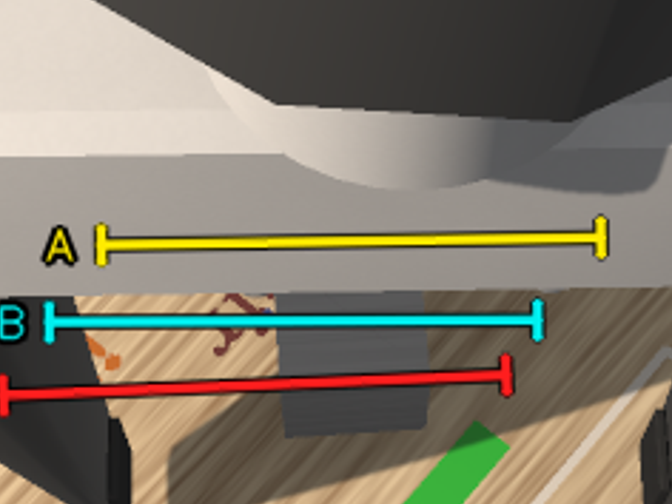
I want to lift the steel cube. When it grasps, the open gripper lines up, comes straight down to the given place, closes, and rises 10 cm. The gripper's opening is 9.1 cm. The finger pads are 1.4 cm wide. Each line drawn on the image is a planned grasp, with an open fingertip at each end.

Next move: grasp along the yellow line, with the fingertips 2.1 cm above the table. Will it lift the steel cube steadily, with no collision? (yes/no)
yes
